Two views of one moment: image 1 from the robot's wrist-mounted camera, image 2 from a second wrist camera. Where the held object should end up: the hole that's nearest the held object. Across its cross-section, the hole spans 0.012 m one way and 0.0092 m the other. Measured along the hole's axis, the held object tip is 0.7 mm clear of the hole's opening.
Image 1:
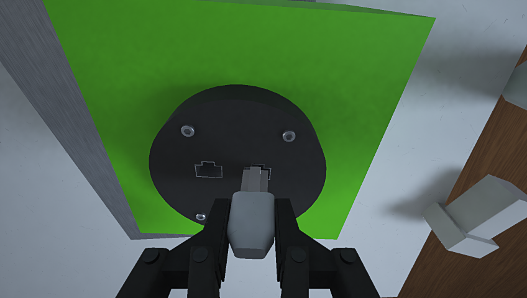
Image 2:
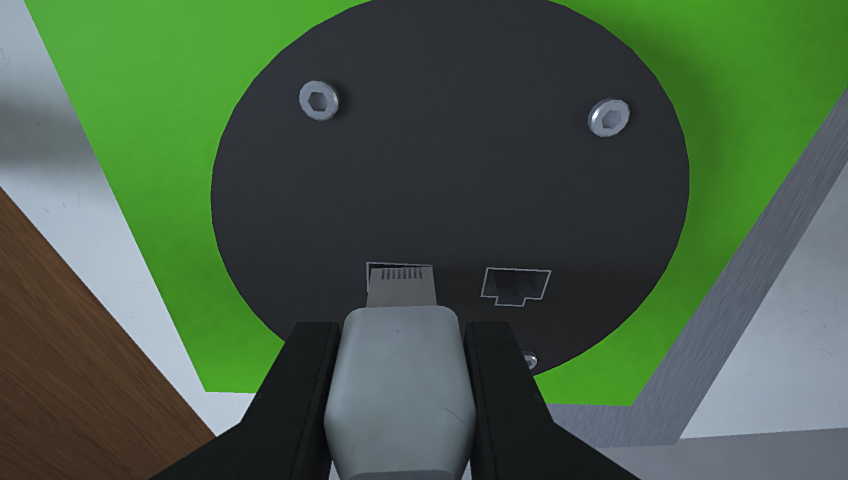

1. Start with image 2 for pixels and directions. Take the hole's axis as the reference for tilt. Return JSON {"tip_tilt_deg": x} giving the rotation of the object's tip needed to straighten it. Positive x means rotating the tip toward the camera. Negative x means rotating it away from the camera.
{"tip_tilt_deg": 5}
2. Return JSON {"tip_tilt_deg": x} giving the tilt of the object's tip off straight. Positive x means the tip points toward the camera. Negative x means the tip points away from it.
{"tip_tilt_deg": -5}
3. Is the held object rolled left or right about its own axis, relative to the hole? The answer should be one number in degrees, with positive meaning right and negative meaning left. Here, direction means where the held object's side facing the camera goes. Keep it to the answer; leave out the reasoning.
-3
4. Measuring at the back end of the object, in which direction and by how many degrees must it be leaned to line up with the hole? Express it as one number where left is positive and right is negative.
+2°
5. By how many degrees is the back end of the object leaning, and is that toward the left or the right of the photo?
2°, toward the right.
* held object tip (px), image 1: (255, 174)
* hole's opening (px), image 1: (257, 173)
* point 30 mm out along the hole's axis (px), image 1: (256, 228)
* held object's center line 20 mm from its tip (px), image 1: (253, 210)
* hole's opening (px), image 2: (399, 278)
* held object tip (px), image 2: (402, 281)
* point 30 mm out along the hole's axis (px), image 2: (387, 432)
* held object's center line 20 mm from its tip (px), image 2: (401, 360)
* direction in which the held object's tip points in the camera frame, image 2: [-0.04, -0.47, 0.88]
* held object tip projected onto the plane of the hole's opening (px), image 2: (402, 278)
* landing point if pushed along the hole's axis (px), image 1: (255, 173)
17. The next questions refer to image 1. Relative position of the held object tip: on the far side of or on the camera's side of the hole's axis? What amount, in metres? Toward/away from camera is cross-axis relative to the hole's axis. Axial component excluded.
0.0000 m
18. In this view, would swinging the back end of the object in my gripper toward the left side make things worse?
Yes
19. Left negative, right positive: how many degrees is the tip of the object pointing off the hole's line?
2°
